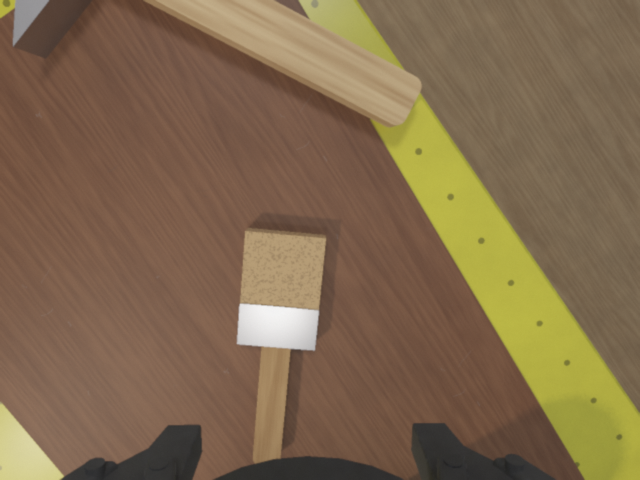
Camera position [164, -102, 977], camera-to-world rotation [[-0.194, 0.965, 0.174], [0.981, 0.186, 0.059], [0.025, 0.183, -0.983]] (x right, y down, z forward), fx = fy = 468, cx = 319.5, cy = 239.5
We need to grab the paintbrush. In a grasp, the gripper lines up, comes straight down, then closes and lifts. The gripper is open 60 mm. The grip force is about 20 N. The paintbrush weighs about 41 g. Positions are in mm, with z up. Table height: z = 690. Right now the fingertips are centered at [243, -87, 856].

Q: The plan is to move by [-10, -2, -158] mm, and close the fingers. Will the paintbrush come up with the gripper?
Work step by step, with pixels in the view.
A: Open fingertips: [259, 269] and [356, 269]
Their height above the table: 8 mm
Way in: a finger hits the paintbrush at [257, 263].
Answer: No.

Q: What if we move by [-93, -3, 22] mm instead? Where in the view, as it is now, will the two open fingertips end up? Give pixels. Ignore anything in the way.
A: [229, 93] and [521, 96]

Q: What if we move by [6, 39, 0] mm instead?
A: [331, 477] and [534, 475]
